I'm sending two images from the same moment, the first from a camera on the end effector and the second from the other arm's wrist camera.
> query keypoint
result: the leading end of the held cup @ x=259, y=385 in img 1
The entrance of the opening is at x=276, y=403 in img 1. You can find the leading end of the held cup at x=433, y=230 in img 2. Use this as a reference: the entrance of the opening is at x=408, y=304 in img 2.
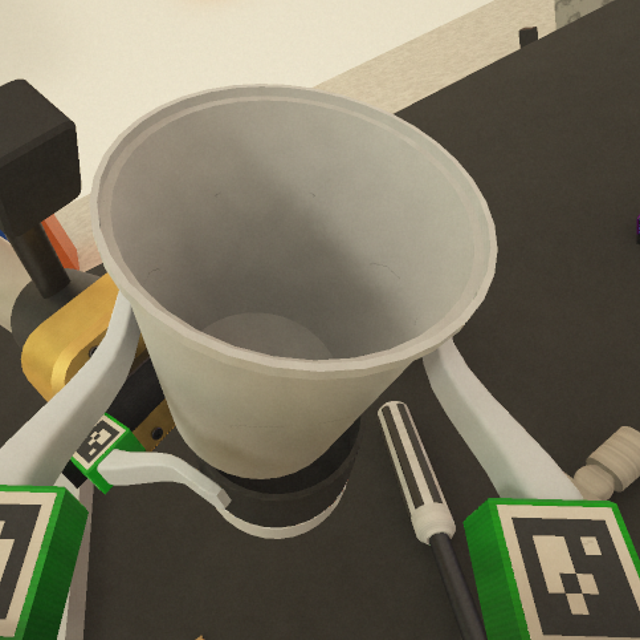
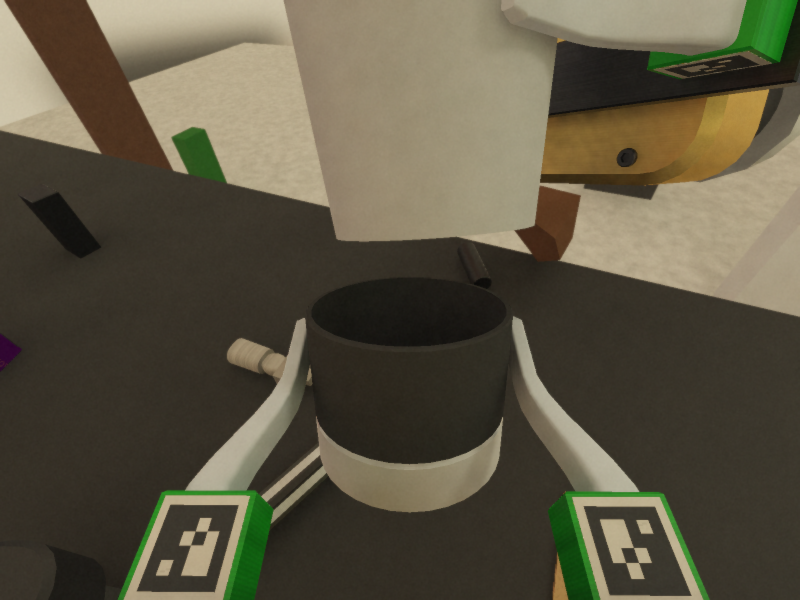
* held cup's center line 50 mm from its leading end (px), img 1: x=286, y=254
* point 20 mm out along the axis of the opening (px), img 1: x=276, y=368
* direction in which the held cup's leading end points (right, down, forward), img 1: [-0.12, 0.66, 0.74]
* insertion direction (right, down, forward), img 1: [-0.01, 0.67, 0.74]
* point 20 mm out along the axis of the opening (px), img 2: x=407, y=223
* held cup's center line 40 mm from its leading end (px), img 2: x=422, y=30
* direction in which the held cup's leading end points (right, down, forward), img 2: [0.07, 0.96, 0.25]
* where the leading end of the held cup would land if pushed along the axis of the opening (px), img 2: x=431, y=305
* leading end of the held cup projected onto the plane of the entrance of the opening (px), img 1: x=260, y=416
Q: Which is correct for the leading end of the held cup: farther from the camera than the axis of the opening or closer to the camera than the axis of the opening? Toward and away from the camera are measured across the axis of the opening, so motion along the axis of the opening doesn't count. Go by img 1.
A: closer
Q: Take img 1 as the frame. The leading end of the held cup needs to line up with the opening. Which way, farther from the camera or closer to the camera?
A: farther
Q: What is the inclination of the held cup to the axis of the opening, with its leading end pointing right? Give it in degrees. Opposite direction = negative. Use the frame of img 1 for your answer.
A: -6.5
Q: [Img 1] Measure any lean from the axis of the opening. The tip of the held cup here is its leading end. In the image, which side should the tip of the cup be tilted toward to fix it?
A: Right
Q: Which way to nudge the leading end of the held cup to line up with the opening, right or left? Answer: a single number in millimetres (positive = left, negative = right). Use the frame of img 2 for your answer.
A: 6
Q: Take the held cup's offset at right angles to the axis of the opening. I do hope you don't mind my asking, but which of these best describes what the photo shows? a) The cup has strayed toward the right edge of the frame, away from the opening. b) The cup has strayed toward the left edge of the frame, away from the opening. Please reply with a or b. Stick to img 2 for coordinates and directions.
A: a
